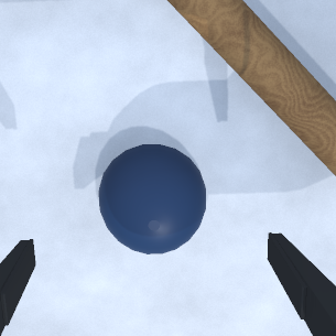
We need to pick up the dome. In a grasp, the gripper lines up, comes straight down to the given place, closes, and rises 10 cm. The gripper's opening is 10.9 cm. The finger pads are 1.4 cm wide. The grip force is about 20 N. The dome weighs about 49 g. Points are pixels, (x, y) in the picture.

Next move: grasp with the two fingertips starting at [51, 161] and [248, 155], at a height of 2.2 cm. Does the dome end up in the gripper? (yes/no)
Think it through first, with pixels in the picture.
Way in: clear.
Between the pads: nothing. They close 0.1 cm to the side of it.
Answer: no
